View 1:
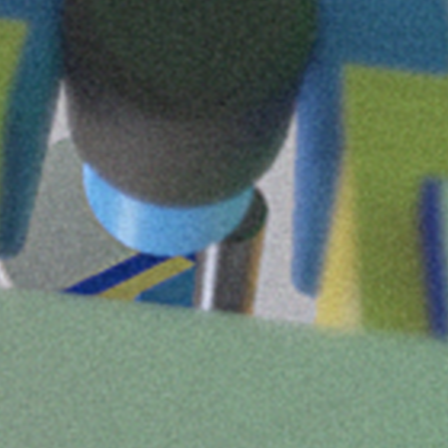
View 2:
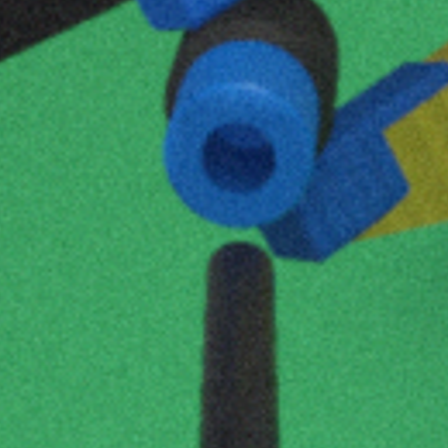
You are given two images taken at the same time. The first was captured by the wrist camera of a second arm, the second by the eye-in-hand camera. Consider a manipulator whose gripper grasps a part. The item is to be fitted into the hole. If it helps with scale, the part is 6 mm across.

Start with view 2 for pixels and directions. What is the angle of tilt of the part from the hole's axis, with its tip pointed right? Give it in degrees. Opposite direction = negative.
-4
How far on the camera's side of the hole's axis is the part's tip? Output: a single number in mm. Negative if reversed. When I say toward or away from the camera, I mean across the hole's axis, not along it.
-5.9
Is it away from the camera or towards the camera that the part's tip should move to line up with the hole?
Towards
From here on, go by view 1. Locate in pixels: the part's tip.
(234, 208)
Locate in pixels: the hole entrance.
(169, 175)
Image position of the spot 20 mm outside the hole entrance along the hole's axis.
(159, 251)
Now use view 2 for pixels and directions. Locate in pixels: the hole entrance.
(238, 158)
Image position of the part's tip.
(240, 271)
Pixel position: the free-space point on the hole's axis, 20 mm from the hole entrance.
(221, 236)
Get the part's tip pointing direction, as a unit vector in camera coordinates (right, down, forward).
[-0.07, -0.50, 0.86]
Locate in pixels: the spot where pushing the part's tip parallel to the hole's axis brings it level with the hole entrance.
(249, 224)
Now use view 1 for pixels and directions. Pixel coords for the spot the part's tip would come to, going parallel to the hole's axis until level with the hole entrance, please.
(245, 161)
